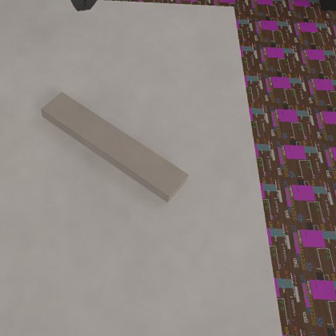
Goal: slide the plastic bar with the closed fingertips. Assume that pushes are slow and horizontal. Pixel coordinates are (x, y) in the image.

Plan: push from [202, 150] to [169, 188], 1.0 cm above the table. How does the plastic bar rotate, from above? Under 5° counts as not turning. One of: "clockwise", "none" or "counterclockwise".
clockwise
